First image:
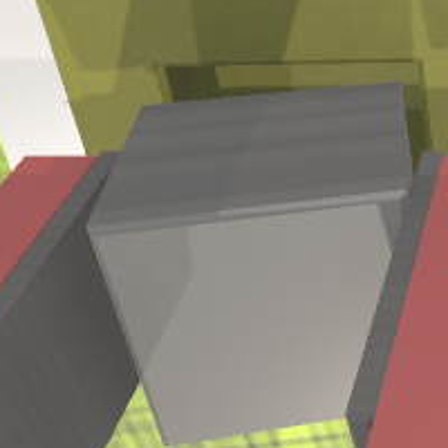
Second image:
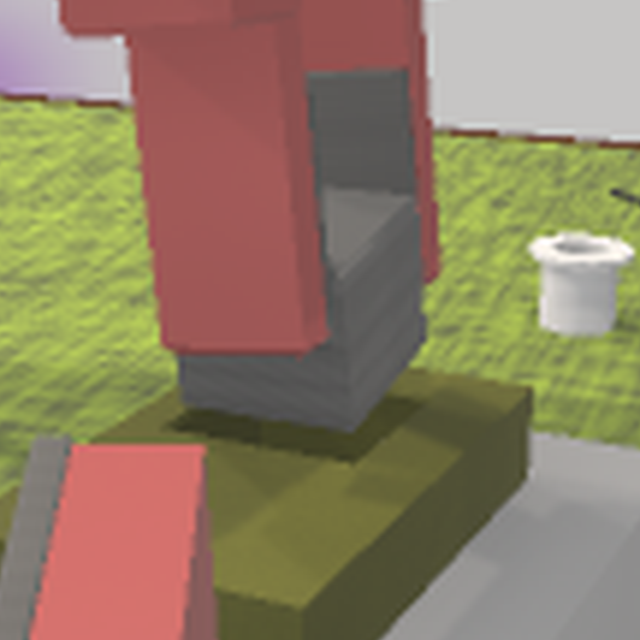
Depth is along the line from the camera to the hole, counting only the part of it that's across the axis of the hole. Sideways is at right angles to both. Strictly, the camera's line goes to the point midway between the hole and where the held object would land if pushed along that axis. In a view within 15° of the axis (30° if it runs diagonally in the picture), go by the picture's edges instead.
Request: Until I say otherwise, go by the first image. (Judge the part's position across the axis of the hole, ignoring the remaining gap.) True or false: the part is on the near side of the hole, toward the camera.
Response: True
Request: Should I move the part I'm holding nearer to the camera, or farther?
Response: I should move it farther.
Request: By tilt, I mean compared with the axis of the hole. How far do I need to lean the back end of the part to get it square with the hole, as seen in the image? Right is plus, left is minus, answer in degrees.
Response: -10°
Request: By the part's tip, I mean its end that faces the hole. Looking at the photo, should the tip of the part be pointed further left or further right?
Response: It should be pointed further right.
